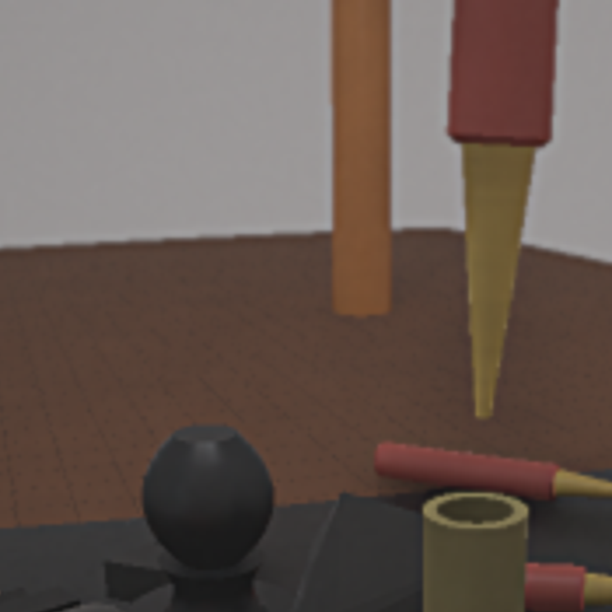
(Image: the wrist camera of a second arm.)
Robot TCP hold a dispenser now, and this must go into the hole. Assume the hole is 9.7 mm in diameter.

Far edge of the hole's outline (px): (475, 496)

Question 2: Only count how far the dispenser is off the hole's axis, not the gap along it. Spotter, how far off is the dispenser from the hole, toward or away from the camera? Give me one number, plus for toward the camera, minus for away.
-3 mm

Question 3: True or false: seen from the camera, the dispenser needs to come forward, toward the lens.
True
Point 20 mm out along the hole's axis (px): (478, 350)
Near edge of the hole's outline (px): (475, 523)
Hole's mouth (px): (475, 509)

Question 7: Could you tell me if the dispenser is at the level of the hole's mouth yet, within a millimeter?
No
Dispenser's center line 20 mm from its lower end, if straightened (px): (485, 254)
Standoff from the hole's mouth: 11 mm

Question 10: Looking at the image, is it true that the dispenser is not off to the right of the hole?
No

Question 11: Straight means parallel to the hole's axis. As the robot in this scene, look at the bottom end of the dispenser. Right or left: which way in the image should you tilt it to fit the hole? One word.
right

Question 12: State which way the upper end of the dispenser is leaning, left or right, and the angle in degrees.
Right, 3 degrees
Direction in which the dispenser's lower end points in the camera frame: [-0.05, 0.99, 0.16]
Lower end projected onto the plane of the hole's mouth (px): (481, 500)
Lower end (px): (482, 416)
